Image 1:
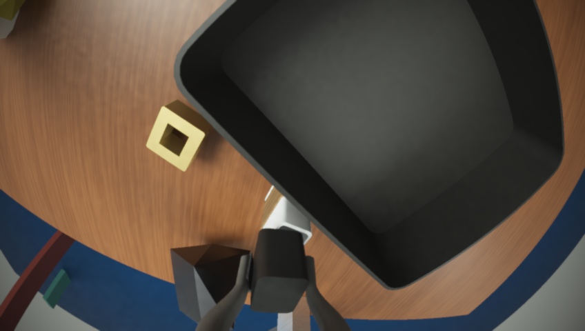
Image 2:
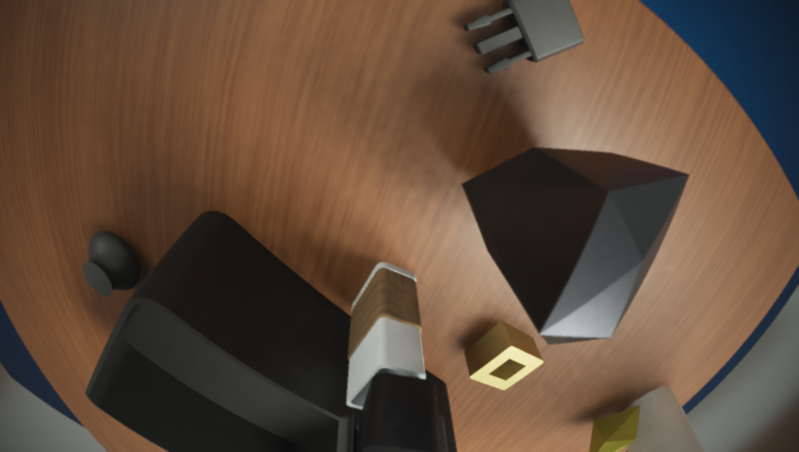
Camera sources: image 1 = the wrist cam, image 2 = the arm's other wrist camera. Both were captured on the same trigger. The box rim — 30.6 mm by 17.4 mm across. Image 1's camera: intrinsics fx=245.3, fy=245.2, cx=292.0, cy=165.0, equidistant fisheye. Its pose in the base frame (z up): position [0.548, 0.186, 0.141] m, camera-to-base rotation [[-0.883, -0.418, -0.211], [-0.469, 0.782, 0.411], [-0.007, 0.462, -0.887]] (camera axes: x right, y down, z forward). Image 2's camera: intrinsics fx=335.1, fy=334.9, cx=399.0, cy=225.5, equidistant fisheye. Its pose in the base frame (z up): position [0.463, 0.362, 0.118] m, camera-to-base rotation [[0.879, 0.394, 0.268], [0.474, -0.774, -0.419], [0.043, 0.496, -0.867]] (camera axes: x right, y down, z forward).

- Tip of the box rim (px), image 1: (283, 246)
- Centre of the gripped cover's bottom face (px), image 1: (275, 251)
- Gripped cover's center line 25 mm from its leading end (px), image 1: (277, 296)
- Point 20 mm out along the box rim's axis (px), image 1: (282, 278)
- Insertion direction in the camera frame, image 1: [0.01, -0.46, 0.89]
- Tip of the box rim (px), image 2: (383, 391)
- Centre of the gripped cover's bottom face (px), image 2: (395, 404)
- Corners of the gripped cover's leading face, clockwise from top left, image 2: (374, 369), (439, 380), (411, 430), (357, 422)
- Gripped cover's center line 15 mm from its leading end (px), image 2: (392, 441)
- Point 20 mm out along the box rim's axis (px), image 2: (384, 443)
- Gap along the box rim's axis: 4.6 mm
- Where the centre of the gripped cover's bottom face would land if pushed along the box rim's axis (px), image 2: (394, 393)
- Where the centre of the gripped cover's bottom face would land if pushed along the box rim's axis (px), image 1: (276, 245)
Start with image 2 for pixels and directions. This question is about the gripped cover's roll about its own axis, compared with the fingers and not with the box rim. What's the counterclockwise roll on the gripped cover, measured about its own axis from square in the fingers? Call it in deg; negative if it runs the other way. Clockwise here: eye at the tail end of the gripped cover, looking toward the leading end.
-13.4
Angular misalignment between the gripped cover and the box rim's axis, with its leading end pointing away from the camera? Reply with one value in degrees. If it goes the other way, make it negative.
4.4
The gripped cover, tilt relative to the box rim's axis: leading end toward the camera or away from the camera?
Away
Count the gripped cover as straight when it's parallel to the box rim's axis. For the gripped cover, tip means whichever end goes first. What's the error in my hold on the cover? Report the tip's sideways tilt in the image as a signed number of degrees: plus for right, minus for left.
4.5°
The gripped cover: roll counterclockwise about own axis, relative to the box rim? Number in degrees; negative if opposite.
14.7
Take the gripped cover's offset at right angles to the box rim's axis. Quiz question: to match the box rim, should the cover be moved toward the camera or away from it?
Toward it
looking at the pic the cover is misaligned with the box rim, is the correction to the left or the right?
to the left
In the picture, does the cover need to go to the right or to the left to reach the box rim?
It needs to go to the left.
